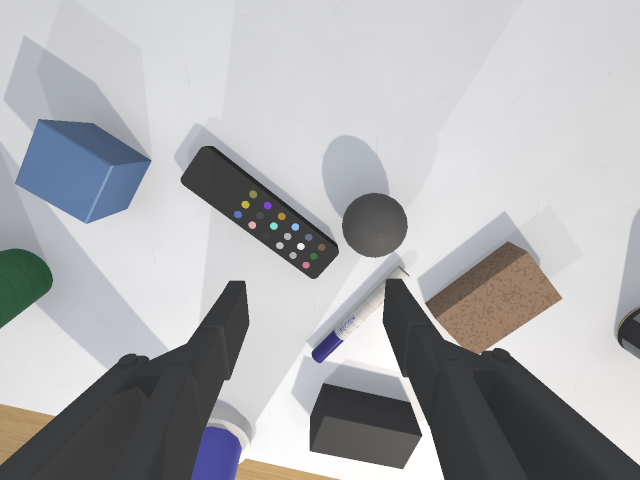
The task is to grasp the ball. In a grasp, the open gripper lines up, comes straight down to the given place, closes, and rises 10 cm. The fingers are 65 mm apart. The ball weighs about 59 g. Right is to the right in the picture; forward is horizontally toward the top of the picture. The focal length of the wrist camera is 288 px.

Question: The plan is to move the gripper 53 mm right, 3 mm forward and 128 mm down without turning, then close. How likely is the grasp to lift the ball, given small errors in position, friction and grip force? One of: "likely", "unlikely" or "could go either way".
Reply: likely
